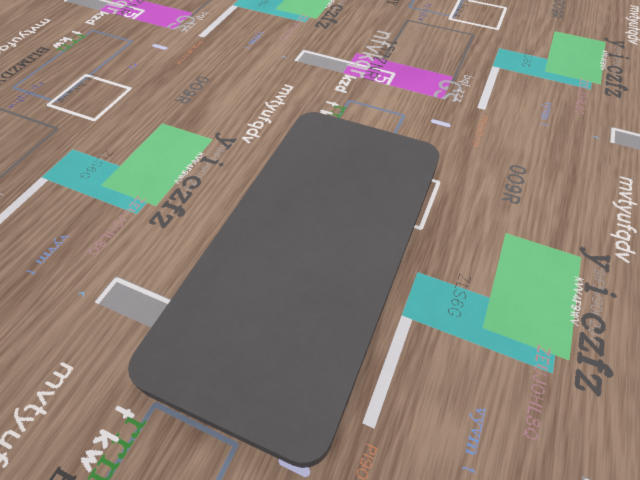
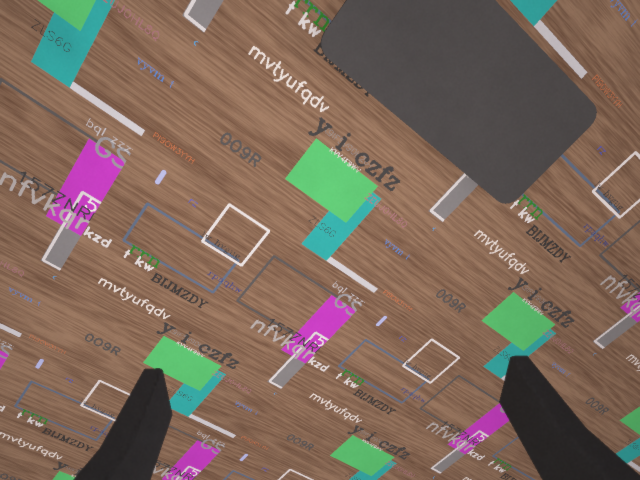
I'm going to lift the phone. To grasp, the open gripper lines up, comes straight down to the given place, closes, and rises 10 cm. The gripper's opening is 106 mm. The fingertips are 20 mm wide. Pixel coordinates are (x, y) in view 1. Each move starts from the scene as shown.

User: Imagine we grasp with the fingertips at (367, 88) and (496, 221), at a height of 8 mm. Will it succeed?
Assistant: No

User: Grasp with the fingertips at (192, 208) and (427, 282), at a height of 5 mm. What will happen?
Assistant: It's held firmly, and lifts cleanly.

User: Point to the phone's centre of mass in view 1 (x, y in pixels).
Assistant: (310, 247)

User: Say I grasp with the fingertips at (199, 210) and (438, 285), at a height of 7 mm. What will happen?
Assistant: It's held firmly, and lifts cleanly.

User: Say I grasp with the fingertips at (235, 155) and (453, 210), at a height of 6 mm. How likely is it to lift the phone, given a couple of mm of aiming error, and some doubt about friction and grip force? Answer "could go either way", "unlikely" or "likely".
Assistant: likely

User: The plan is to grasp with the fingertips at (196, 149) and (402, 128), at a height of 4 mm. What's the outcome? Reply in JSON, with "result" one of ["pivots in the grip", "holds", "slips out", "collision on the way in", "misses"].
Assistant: {"result": "slips out"}

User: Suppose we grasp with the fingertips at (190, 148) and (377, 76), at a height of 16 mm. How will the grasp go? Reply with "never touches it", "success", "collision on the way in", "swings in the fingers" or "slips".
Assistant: never touches it

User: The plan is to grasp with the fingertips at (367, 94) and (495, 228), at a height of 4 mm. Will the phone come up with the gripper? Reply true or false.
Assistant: false

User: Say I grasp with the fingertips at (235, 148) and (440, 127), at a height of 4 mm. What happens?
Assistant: It slips out as the fingers close.

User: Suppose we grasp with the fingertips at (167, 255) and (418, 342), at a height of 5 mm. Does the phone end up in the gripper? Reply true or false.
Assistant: true

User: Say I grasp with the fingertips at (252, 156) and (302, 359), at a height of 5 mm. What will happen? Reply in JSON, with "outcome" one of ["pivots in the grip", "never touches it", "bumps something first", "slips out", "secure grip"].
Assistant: {"outcome": "bumps something first"}

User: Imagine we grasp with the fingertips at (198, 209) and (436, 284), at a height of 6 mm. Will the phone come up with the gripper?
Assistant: Yes

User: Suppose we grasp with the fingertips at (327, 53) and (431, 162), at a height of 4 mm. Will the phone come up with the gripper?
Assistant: No
